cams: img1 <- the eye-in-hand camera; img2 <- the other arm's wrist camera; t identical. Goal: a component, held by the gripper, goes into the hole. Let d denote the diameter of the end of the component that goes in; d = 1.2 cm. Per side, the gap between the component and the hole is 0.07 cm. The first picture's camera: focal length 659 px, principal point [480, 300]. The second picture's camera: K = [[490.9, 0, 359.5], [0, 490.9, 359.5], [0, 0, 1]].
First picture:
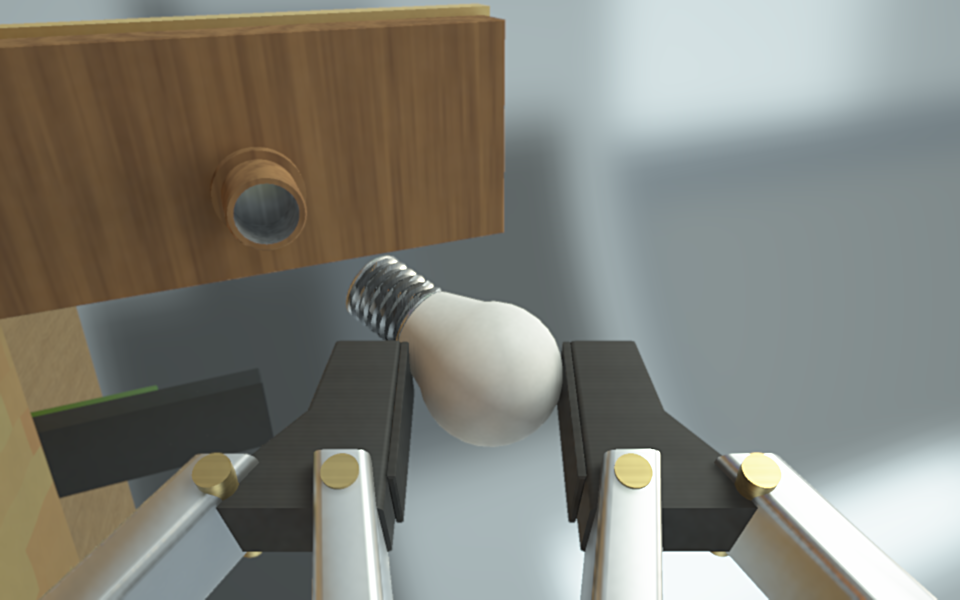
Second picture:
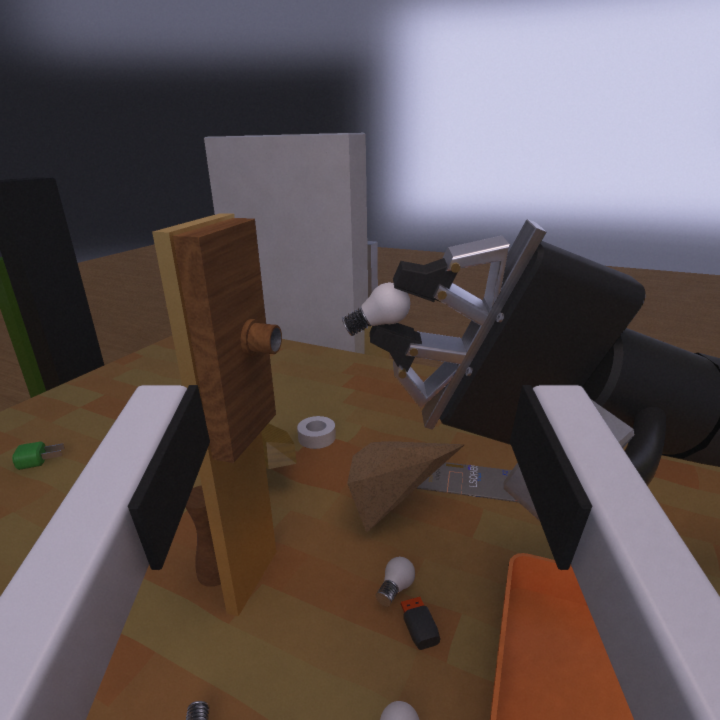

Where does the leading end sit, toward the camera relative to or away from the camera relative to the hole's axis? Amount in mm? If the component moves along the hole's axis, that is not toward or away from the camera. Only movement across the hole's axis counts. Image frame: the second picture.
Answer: 5.2 mm toward

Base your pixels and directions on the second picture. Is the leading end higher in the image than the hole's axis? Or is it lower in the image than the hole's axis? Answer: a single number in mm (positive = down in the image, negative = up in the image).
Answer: -10.4

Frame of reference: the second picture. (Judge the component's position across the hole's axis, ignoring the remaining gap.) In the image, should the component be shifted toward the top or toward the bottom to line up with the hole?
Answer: Toward the bottom

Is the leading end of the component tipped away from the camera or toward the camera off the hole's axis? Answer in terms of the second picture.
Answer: toward

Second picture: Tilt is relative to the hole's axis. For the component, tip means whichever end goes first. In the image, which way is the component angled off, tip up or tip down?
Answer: Tip down

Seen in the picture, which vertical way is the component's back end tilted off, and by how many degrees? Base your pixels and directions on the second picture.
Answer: Up, 33°
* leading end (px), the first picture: [371, 285]
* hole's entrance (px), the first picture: [267, 214]
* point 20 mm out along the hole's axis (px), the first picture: [280, 250]
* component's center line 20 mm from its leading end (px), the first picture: [463, 353]
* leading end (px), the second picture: [346, 326]
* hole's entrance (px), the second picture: [276, 339]
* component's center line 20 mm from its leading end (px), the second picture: [380, 308]
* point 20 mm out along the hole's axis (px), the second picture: [309, 342]
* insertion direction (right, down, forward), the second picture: [-0.96, -0.10, 0.27]
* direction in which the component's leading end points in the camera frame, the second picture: [-0.87, 0.46, 0.17]
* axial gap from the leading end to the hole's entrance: 42.3 mm
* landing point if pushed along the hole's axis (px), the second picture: [273, 320]
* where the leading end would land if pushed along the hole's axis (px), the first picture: [322, 203]

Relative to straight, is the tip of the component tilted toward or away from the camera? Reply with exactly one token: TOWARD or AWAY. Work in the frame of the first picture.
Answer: TOWARD

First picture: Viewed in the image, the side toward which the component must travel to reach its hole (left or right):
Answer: Left

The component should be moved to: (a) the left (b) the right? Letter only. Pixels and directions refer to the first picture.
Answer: a
